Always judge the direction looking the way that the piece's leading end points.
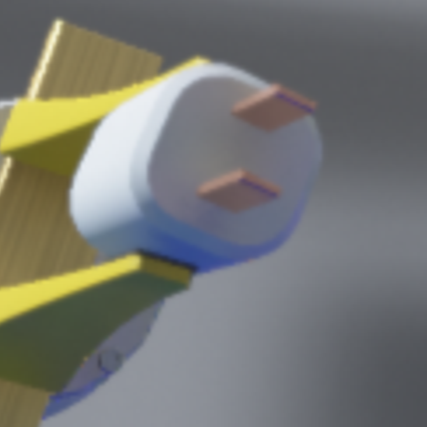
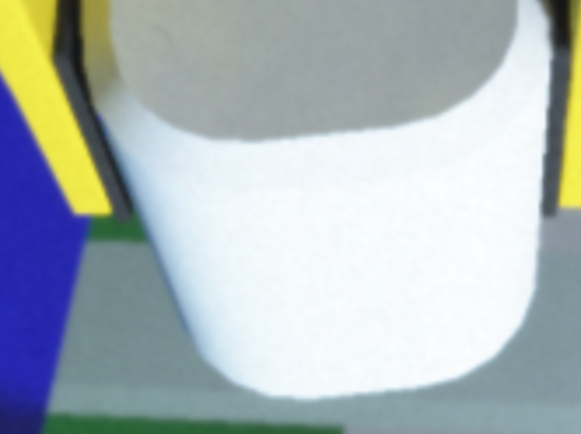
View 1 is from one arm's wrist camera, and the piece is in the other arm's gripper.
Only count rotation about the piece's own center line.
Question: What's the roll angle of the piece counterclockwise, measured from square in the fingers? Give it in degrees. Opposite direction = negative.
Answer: 5.9
